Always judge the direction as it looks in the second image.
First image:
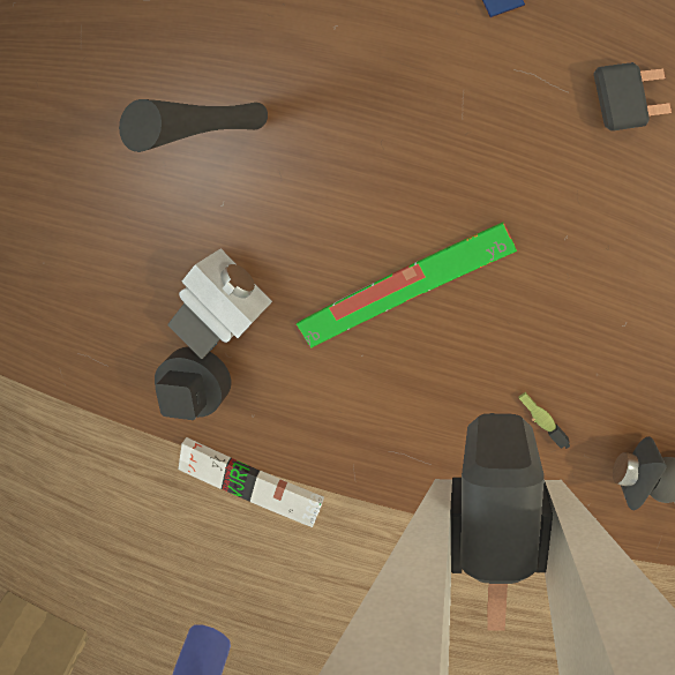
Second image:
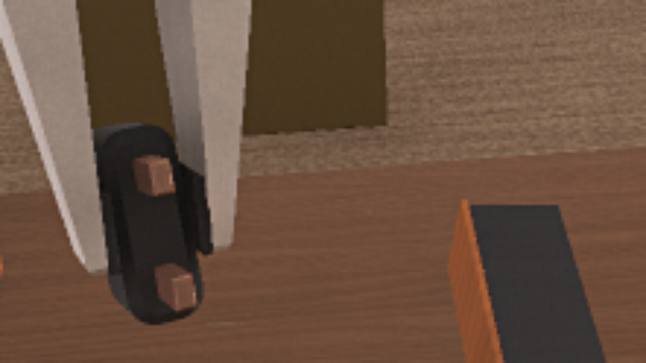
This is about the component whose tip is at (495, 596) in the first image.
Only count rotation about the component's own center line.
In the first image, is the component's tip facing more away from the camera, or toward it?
away
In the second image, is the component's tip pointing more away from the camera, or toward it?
toward
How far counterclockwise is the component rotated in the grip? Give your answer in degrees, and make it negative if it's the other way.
2.3
